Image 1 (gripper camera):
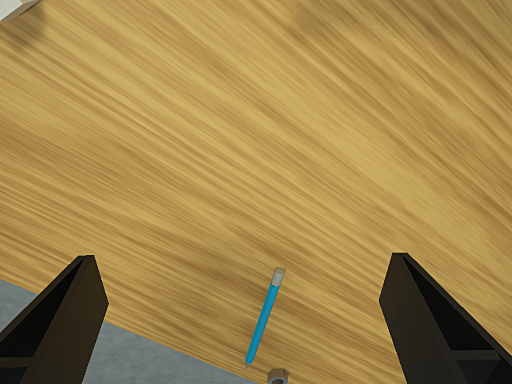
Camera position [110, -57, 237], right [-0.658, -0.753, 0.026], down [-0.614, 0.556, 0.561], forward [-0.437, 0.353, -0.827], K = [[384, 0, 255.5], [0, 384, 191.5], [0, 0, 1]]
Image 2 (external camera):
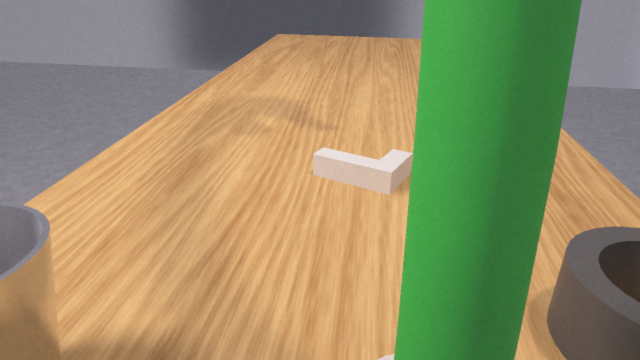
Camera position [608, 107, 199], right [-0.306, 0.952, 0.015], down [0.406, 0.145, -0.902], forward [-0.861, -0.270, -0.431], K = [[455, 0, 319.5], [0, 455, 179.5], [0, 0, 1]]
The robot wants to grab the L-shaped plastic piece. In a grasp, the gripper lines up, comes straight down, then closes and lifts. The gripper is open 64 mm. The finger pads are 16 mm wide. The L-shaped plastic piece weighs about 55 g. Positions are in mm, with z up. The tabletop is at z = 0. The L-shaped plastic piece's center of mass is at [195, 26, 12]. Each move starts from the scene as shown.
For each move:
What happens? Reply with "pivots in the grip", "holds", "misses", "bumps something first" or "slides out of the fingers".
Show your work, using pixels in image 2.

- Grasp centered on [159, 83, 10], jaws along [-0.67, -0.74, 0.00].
Open fingertips: [407, 154] and [449, 176]
Their height above the table: 10 mm
Way in: clear.
Between the pads: nothing. They close 7 mm to the side of it.
Answer: misses

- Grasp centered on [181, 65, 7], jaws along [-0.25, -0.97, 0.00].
Open fingertips: [378, 166] and [437, 181]
Their height above the table: 7 mm
Way in: clear.
The fingers overlap it by 16 mm from their tips.
Width at the pads: 22 mm
Once gripped, the pads press on it head-on.
Weight: about 55 g
Center of mass: [366, 169], 31 mm horizontally from the middle of where it's gripped
The pads can hold that.
Answer: holds

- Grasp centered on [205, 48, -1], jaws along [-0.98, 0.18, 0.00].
Open fingertips: [373, 201] and [396, 176]
Their height above the table: -1 mm
Way in: a finger hits the L-shaped plastic piece at [407, 155].
Answer: bumps something first

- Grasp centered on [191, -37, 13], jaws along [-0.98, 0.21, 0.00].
Open fingertips: [292, 168] and [324, 148]
Their height above the table: 13 mm
Way in: clear.
Between the pads: nothing. They close 2 mm to the side of it.
Answer: misses

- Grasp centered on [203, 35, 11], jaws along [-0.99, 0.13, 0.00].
Open fingertips: [362, 187] and [384, 163]
Their height above the table: 11 mm
Way in: a finger hits the L-shaped plastic piece at [389, 151].
Answer: bumps something first
